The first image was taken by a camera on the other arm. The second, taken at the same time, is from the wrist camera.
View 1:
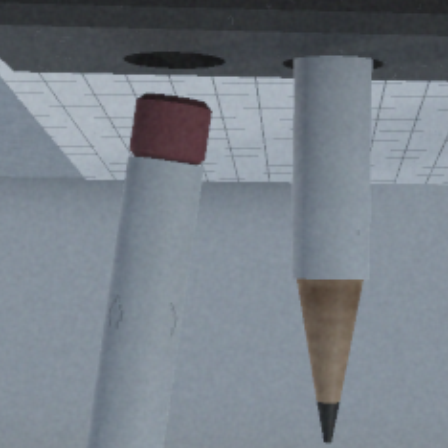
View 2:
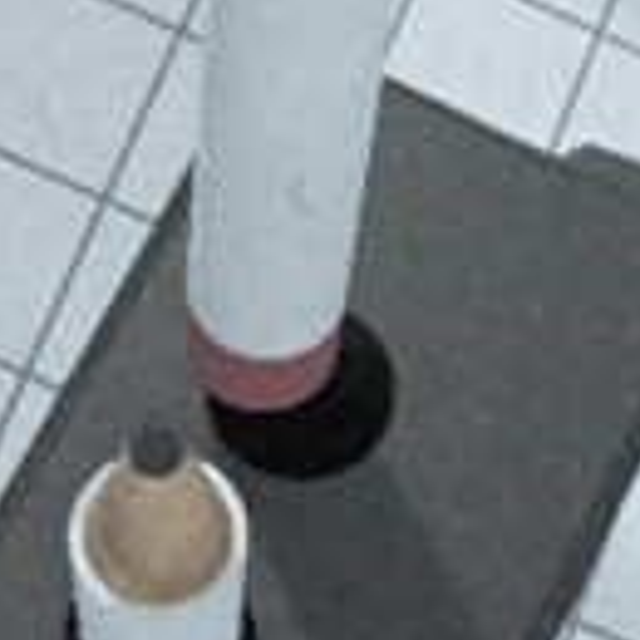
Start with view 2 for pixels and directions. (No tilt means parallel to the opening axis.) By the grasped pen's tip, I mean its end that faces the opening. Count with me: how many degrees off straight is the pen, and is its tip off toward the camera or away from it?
7.6 degrees, toward the camera.
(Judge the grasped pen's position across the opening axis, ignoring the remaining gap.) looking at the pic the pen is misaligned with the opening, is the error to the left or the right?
to the left
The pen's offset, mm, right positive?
-3.2 mm
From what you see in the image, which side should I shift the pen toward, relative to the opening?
The right
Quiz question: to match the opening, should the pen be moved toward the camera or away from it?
Toward it
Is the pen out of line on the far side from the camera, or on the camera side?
On the far side from the camera, 1.1 mm.
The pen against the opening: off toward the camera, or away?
away
